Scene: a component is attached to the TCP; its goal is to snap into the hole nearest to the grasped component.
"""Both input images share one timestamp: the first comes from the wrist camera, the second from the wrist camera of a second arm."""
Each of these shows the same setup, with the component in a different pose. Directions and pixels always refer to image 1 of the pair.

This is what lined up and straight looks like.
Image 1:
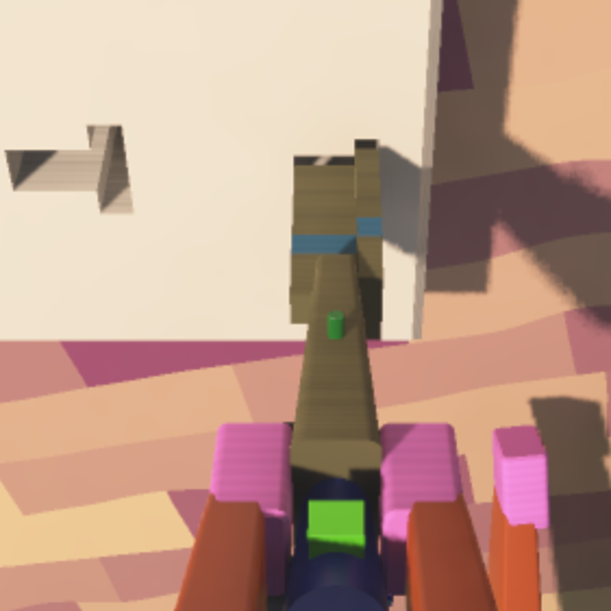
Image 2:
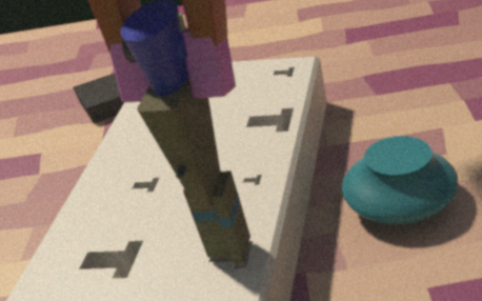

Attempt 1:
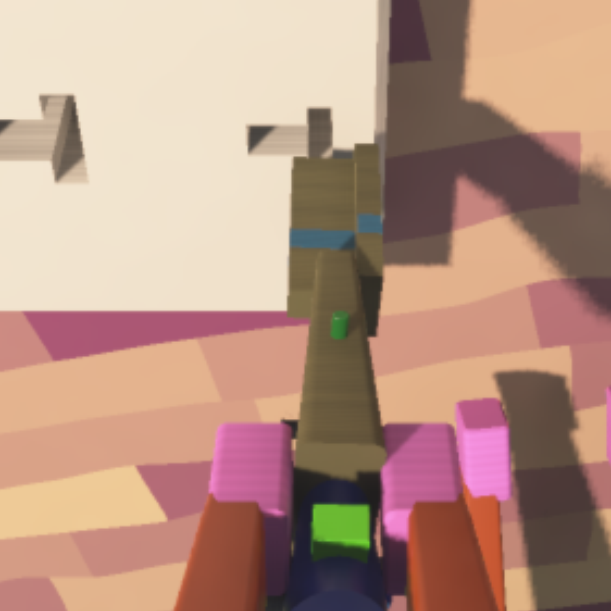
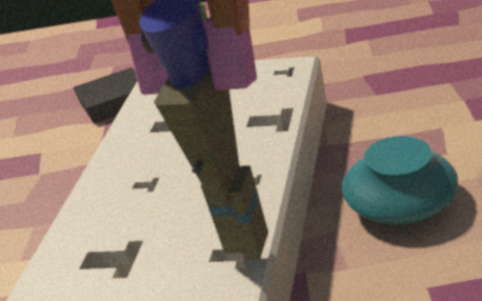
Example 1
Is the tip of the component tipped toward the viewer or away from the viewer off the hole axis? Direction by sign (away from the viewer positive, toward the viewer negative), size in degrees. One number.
-1.0
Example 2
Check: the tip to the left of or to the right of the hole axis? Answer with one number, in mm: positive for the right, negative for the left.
6
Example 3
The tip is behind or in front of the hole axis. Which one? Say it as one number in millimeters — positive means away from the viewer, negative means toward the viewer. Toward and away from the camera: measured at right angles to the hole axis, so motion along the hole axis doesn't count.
2
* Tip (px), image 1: (333, 171)
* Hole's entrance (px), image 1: (289, 140)
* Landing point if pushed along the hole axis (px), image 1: (333, 149)
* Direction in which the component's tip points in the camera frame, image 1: [0.00, -0.66, 0.75]
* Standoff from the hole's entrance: 5 mm

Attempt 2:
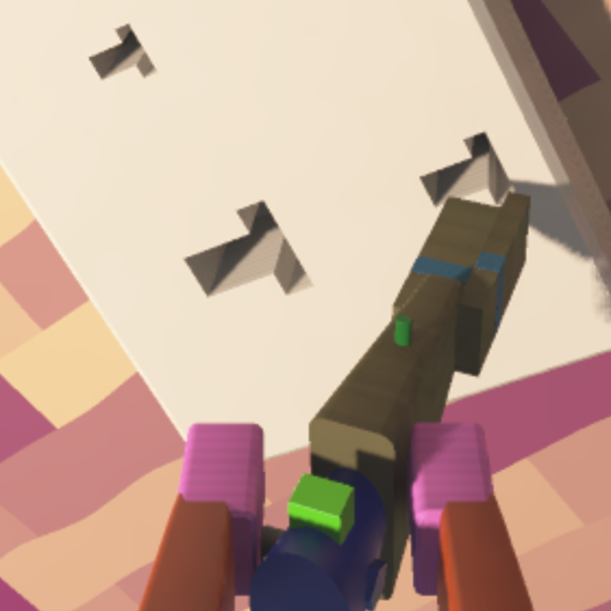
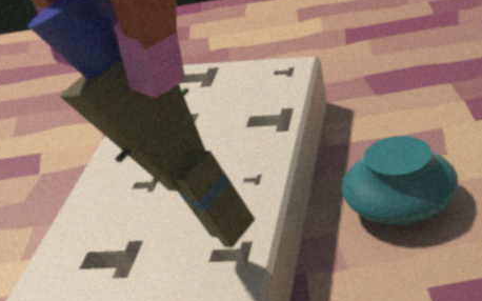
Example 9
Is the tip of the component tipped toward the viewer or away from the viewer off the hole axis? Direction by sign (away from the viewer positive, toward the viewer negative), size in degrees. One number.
-7.3
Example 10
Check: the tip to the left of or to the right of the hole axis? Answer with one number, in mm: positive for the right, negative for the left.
4
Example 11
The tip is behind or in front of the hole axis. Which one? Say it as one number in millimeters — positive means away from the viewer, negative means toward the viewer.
0
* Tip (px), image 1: (488, 218)
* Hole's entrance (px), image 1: (464, 178)
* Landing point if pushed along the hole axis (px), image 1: (489, 182)
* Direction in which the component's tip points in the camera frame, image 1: [0.36, -0.53, 0.77]
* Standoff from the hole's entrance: 10 mm
